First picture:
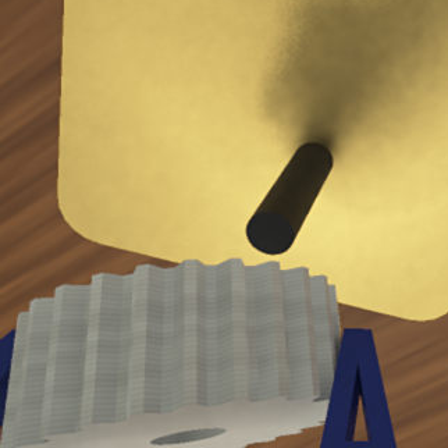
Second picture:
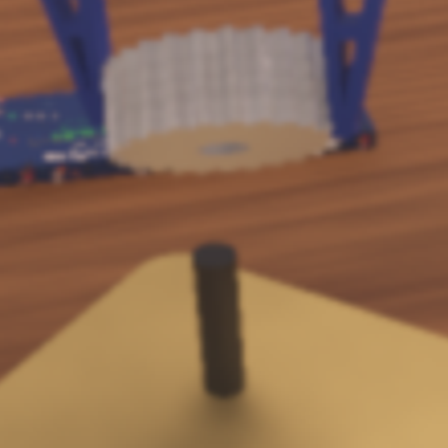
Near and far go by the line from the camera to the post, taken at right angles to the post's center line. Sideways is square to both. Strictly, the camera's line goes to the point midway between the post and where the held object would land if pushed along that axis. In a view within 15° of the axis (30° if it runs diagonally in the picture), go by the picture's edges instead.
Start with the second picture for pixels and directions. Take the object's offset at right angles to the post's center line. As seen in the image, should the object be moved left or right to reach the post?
Left
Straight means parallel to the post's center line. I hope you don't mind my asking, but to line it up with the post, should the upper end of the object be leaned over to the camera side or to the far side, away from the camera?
Camera side
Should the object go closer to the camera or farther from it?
Farther
